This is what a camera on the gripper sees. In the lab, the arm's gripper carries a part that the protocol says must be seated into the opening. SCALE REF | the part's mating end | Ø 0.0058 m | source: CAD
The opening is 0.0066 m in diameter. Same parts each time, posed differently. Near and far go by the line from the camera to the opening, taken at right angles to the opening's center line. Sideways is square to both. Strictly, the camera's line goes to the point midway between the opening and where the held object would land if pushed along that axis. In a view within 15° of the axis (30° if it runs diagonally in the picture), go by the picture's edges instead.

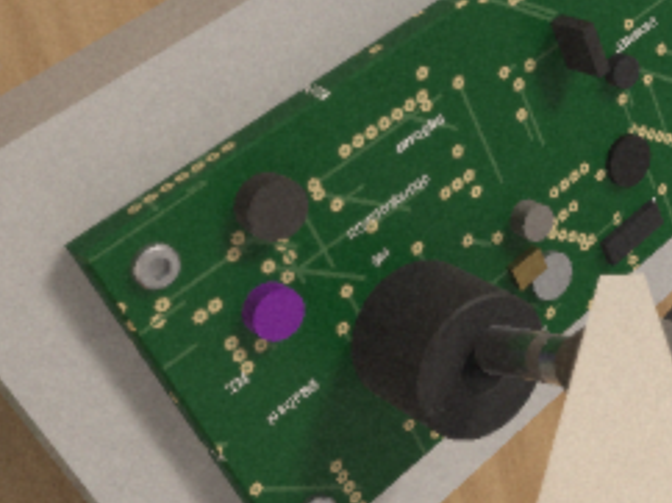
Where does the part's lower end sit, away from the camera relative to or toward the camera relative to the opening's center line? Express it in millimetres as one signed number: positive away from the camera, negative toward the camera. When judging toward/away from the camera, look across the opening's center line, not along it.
-2.1
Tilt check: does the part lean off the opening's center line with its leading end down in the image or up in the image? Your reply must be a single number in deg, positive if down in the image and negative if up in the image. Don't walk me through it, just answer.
12
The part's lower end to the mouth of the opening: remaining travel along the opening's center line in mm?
1.6 mm

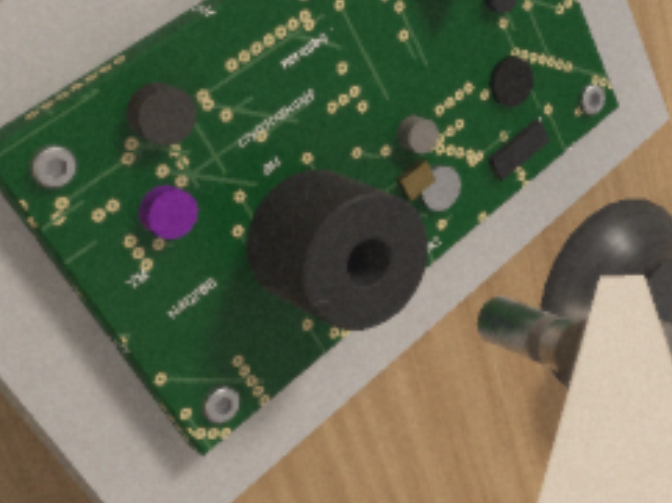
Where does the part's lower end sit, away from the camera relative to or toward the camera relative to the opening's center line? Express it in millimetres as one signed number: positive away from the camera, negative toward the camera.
0.2
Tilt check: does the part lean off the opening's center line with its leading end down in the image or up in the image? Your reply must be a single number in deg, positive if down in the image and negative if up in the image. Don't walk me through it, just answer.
3
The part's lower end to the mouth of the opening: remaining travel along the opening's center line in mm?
26.4 mm

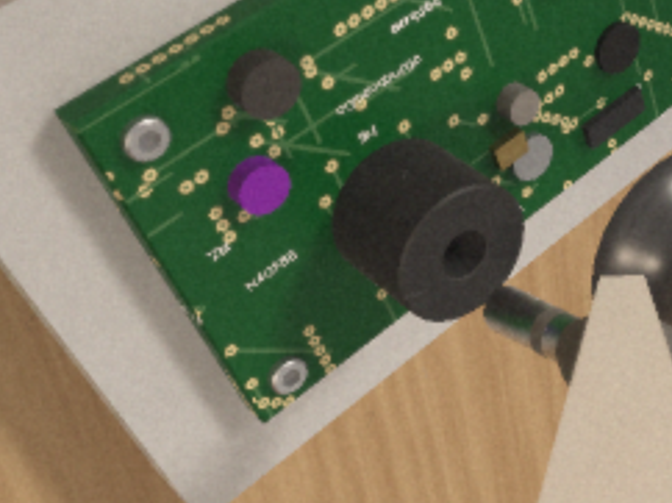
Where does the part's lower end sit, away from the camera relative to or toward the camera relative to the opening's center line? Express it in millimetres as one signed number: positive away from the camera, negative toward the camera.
1.5
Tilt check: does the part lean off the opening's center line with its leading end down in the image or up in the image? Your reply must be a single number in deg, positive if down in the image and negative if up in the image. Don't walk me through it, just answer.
7
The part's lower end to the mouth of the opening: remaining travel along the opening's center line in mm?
8.5 mm

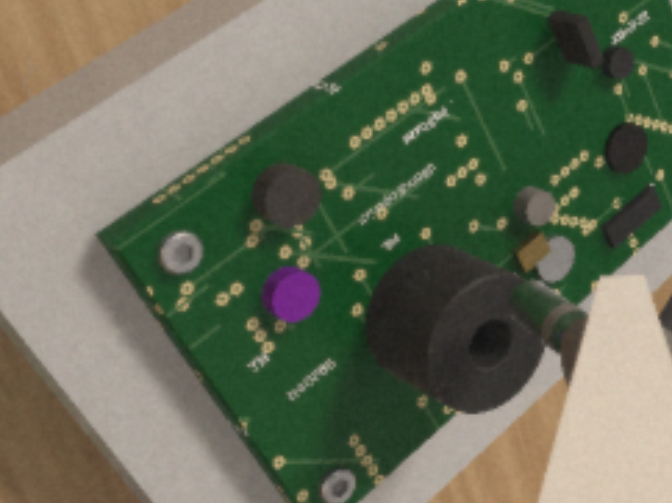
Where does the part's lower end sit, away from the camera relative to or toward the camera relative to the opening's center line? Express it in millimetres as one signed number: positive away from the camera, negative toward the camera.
-5.8
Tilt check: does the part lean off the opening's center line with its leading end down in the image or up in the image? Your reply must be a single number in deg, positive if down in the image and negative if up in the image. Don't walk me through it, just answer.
-6
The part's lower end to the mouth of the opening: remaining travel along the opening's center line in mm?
8.8 mm

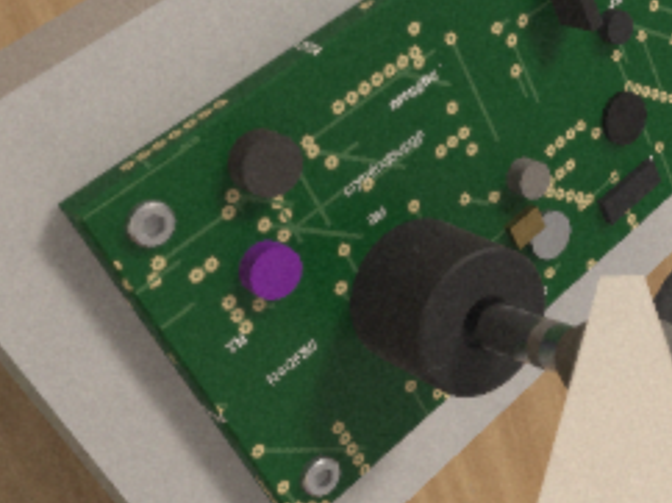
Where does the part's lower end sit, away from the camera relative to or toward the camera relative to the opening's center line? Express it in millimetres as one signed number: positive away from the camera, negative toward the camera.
-0.1
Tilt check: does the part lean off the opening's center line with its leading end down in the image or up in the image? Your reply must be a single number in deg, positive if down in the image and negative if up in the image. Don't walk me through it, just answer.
5
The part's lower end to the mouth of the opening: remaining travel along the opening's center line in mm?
1.6 mm

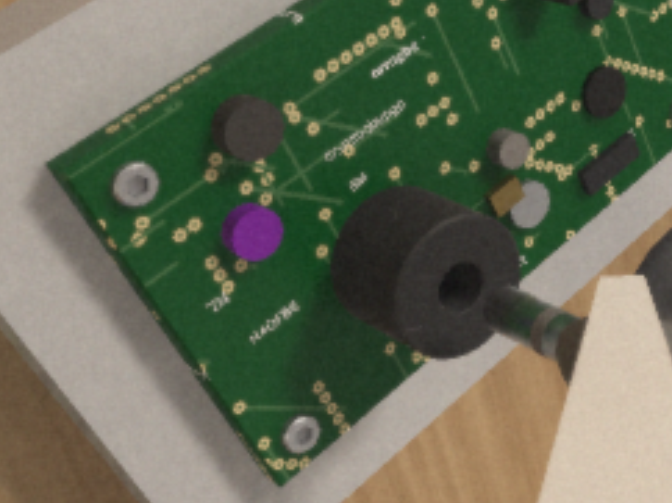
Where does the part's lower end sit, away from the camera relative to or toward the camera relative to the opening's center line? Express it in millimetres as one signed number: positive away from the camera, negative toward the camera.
0.0
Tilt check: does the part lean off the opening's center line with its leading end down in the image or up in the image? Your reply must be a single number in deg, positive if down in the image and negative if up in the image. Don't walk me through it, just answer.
0
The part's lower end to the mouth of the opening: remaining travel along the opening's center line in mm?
8.2 mm
